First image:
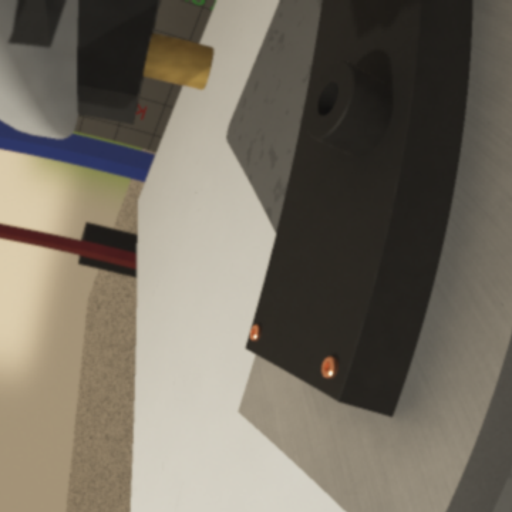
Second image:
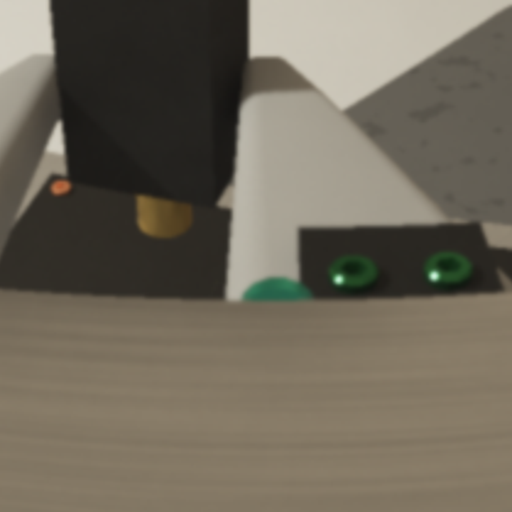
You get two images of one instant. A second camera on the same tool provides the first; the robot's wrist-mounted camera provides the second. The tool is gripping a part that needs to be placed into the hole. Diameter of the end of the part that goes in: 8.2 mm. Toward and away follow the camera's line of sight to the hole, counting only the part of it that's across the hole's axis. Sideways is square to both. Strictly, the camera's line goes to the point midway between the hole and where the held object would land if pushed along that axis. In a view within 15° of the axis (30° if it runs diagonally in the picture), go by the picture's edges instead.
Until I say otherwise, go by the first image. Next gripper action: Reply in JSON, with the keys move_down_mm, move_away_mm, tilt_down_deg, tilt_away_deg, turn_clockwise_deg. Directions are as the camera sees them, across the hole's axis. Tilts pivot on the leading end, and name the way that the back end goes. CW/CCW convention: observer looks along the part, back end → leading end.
{"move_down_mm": -3.6, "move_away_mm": 17.3, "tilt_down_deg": -5, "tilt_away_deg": -7, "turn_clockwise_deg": 0}
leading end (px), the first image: (208, 68)
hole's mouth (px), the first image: (327, 98)
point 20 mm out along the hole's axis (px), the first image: (243, 62)
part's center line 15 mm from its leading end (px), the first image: (121, 49)
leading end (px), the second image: (165, 222)
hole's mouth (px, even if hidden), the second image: (262, 300)
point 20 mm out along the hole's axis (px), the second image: (259, 222)
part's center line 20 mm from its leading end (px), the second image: (158, 107)
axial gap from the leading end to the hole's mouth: 30.2 mm
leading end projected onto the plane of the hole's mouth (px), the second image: (181, 345)
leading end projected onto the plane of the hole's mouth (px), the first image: (356, 131)

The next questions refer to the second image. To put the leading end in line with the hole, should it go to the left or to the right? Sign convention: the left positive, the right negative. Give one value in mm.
-15.0

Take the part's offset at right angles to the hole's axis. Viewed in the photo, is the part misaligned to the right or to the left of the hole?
Left
